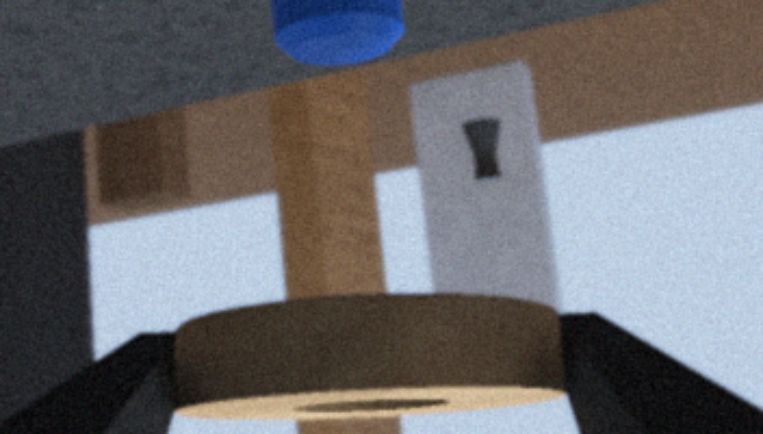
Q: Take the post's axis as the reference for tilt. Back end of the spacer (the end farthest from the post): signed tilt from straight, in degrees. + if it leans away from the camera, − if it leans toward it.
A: -5°
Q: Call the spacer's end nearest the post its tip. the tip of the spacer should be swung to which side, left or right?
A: left
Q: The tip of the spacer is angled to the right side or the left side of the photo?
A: It is angled to the right side.
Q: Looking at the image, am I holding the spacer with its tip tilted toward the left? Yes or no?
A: No
